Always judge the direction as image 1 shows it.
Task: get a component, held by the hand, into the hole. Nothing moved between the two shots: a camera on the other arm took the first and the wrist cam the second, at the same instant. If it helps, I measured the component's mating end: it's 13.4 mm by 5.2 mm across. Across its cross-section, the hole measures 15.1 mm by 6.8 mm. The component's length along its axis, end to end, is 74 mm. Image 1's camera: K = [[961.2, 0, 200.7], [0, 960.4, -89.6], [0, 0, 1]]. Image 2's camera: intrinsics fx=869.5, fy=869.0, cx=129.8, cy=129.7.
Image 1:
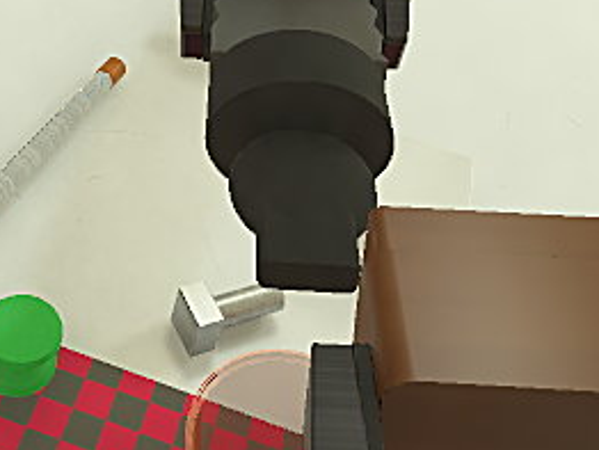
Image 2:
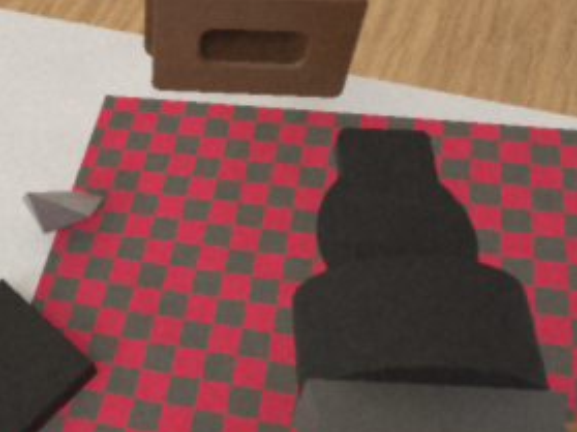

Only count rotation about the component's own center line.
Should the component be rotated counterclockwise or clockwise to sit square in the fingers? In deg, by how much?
0 deg
